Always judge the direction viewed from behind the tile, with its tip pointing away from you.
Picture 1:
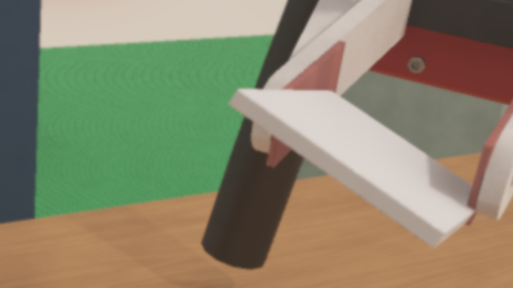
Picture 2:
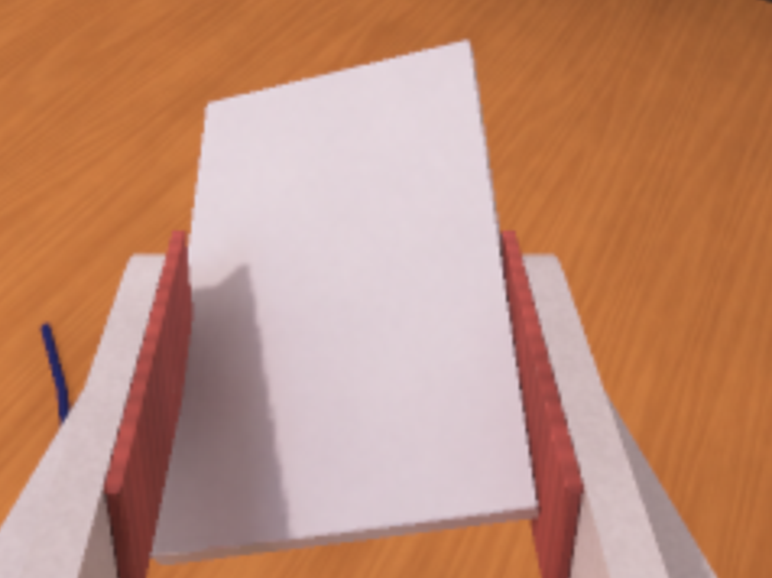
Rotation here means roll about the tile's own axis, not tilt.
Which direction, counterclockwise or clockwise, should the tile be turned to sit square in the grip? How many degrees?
Clockwise, 19 deg
